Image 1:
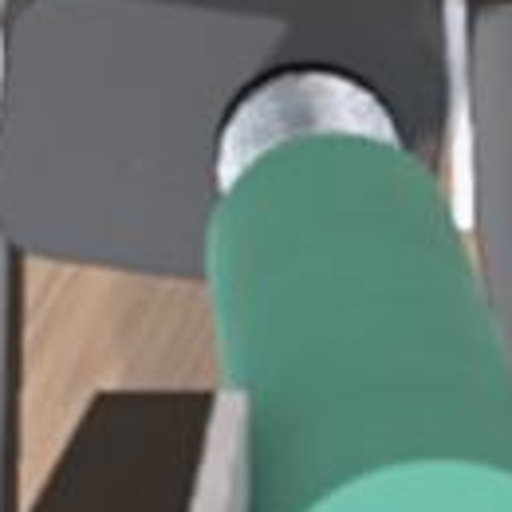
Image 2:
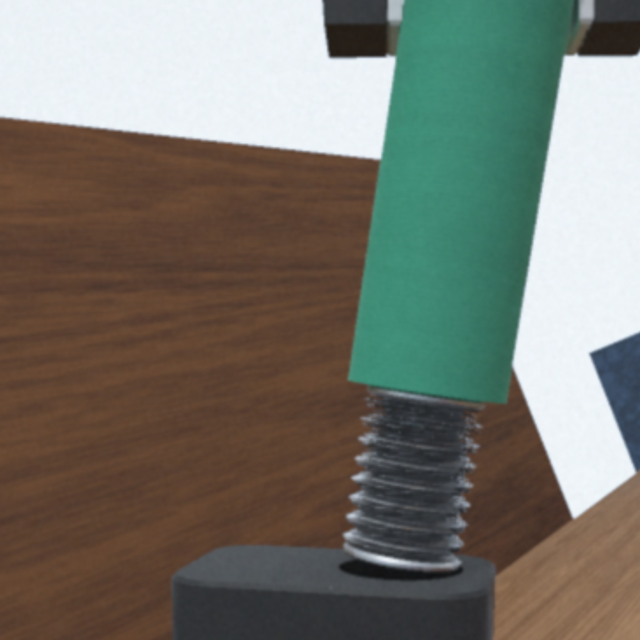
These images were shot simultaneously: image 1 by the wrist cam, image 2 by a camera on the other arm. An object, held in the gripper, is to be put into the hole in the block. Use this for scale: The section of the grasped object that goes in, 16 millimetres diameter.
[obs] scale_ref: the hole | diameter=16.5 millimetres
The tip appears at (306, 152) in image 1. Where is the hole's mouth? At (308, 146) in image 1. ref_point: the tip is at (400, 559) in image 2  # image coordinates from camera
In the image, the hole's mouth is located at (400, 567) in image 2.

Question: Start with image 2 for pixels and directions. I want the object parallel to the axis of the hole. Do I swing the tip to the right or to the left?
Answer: Right
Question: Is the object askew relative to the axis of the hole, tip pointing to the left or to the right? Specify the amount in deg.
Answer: Left, 7.6°
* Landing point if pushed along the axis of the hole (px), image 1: (307, 148)
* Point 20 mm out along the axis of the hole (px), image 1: (298, 234)
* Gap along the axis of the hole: 1.1 mm
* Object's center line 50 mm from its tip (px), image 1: (373, 405)
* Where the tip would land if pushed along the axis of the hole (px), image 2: (400, 568)
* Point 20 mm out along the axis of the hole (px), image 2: (404, 415)
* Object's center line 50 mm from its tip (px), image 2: (461, 169)
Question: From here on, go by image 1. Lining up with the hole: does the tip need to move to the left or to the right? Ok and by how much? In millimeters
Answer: Right, 0.1 mm
